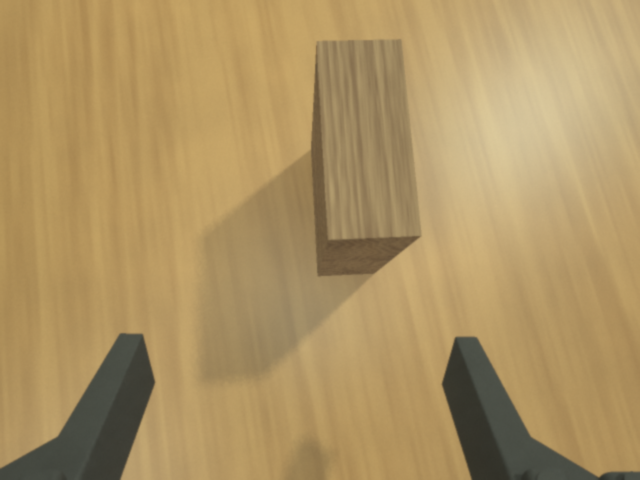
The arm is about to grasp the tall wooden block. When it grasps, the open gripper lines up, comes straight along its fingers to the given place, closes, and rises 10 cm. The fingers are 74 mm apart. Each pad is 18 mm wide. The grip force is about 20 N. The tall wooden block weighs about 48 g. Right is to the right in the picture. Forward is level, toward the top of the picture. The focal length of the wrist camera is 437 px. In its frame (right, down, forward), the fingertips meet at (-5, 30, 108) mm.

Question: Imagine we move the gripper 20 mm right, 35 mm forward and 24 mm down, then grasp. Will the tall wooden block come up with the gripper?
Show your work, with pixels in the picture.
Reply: Open fingertips: (248, 241) and (478, 245)
Their height above the table: 32 mm
Way in: clear.
The fingers overlap it by 18 mm from their tips.
Width at the pads: 22 mm
Once gripped, the pads press on it head-on.
Weight: about 48 g
Center of mass: (351, 180)
The pads can hold that.
Answer: Yes.

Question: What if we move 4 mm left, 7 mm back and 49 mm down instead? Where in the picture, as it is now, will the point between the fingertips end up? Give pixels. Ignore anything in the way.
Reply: (289, 373)

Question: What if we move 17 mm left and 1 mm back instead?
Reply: (229, 365)

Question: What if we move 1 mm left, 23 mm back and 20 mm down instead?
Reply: (296, 439)

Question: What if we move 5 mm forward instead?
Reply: (300, 338)

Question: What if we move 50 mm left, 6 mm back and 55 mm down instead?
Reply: (162, 368)

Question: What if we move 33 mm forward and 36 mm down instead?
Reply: (301, 254)

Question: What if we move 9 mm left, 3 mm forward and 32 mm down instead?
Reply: (271, 343)
